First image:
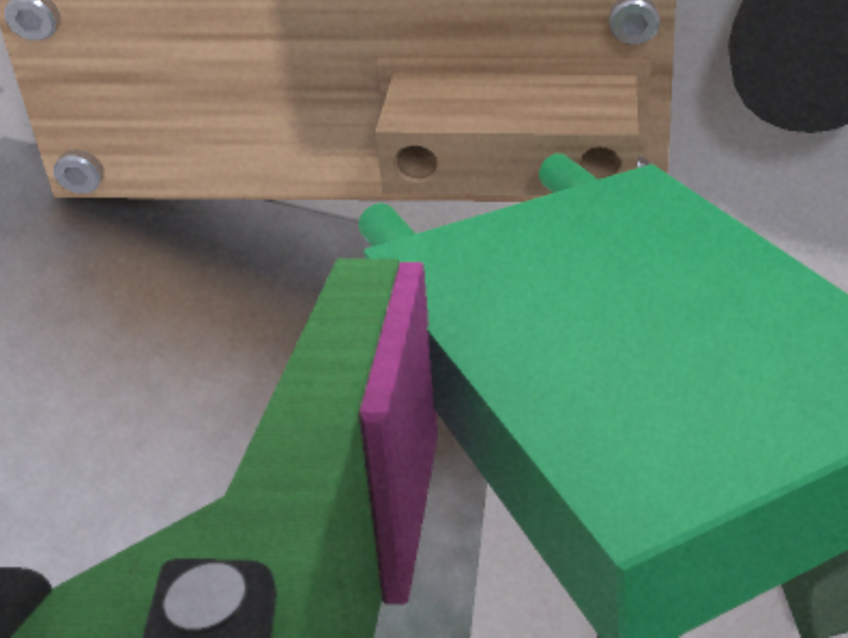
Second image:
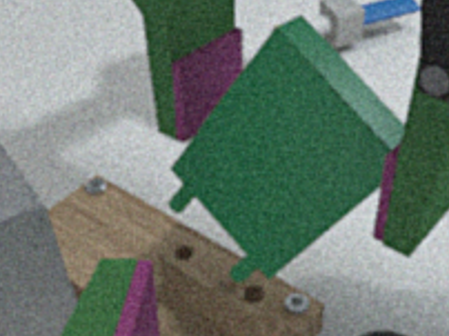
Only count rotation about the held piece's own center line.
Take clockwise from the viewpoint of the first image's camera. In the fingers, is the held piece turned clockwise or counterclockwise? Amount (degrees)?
Counterclockwise, 3°

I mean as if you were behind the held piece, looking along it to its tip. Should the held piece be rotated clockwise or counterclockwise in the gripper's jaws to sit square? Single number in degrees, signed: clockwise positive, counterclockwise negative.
3

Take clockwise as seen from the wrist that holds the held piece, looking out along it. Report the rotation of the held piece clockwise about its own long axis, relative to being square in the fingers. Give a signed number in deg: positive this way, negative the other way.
-3

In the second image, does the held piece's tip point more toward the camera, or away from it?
Away

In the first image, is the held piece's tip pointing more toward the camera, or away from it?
Away
